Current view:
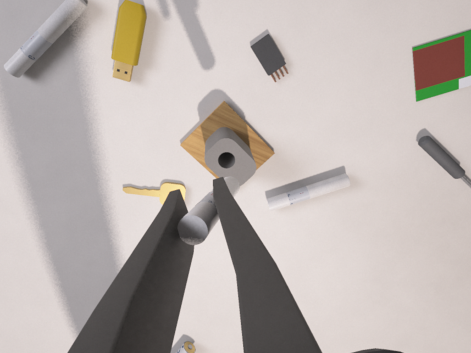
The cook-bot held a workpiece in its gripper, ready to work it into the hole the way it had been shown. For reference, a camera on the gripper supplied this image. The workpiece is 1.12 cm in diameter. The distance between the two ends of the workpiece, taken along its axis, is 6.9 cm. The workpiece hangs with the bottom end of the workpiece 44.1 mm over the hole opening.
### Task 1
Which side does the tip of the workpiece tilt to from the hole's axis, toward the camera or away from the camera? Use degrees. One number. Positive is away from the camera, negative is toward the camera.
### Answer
12

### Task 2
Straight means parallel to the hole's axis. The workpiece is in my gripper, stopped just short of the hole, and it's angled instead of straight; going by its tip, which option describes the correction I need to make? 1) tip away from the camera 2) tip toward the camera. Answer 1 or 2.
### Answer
2

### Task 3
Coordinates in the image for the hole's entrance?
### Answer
x=226, y=160

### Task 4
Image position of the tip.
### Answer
x=230, y=185

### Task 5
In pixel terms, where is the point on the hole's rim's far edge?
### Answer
x=227, y=168

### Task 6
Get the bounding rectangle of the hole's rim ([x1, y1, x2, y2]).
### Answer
[218, 152, 235, 168]

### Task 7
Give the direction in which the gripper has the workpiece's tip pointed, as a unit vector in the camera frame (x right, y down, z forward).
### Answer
[0.18, -0.19, 0.96]

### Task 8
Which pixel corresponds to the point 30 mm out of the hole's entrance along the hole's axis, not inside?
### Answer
x=228, y=176

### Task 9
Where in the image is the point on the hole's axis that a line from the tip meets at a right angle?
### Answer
x=230, y=185

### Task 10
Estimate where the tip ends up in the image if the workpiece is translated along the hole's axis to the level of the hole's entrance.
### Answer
x=226, y=160
